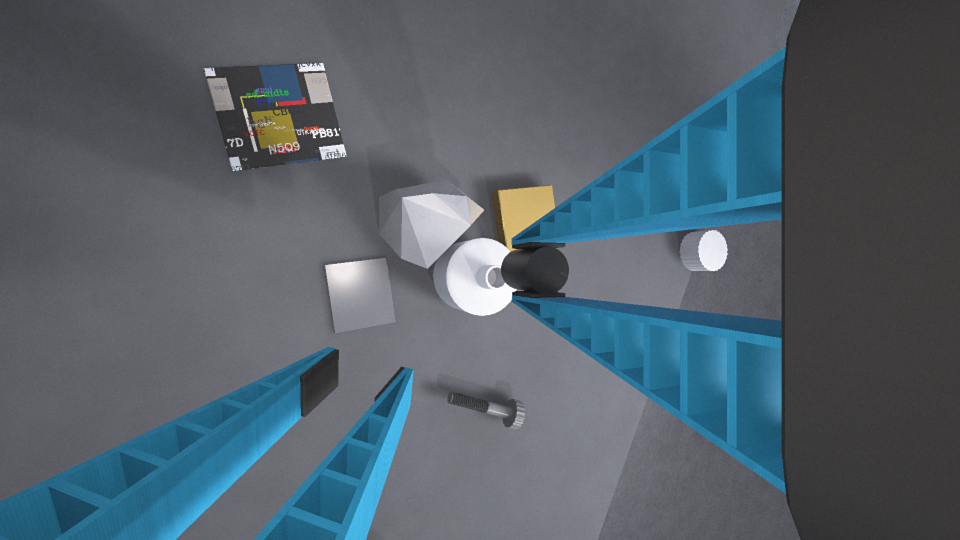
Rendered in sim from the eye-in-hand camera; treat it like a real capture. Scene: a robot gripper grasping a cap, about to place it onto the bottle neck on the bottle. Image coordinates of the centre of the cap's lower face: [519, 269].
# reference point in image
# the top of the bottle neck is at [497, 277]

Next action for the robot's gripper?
Tilt the cap's back end 2° further from the camera, pivoting on its leading end. Shift the cap 4.5 mm toward the bottom of the picture and 1.3 mm nearer to the camera. Then push it straight on.
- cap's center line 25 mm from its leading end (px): [544, 270]
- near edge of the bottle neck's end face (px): [485, 277]
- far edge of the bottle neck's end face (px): [508, 277]
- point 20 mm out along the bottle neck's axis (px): [513, 278]
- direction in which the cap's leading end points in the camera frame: [-0.32, -0.02, 0.95]
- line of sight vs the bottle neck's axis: 23°
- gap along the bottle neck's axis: 24.1 mm
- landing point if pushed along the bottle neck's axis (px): [499, 269]
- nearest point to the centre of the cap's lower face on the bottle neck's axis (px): [516, 278]
